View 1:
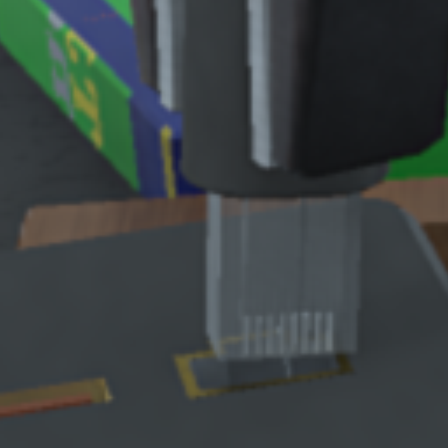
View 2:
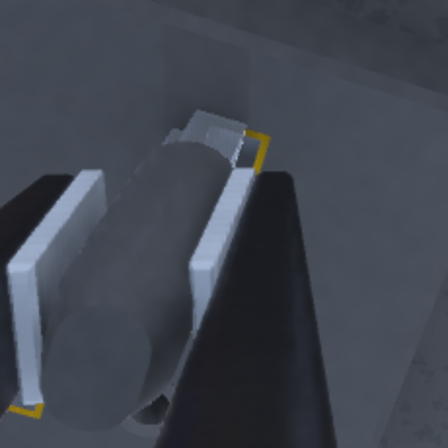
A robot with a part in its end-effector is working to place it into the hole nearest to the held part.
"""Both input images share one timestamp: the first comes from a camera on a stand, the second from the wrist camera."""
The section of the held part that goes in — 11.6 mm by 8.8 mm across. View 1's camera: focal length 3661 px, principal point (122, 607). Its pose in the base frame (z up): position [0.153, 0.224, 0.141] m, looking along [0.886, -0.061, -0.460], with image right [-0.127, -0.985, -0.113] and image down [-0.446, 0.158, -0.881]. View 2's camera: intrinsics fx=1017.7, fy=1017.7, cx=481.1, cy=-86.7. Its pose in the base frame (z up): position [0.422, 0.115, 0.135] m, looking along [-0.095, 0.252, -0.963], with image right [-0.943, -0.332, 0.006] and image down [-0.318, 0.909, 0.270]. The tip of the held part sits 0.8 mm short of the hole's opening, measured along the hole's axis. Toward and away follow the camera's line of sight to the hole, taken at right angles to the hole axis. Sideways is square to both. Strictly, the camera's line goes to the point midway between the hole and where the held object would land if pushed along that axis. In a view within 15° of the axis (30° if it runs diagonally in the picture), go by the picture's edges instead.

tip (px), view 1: (280, 343)
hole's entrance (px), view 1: (263, 364)
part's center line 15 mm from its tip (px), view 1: (285, 174)
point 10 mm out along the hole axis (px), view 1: (251, 254)
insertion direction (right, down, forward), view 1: [0.11, 0.88, 0.46]
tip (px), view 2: (209, 157)
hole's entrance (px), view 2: (223, 171)
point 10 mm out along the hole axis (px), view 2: (203, 214)
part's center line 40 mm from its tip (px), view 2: (113, 335)
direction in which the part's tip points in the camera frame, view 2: [-0.05, -0.16, 0.99]
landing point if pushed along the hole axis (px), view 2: (211, 154)
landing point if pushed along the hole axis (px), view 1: (281, 351)
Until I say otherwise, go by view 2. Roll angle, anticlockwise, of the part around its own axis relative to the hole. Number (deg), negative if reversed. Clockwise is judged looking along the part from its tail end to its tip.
0.4
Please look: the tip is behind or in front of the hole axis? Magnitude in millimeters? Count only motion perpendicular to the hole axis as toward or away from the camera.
in front, 1.6 mm
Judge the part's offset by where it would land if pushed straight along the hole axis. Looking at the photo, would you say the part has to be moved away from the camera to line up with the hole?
Yes
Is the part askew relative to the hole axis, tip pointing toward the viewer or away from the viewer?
away
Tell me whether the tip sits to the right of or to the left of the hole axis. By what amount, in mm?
left, 2.3 mm
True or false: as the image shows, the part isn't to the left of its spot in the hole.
False
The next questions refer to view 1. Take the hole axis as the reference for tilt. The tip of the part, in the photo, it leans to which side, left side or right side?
left
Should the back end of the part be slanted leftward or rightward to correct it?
It should be slanted leftward.
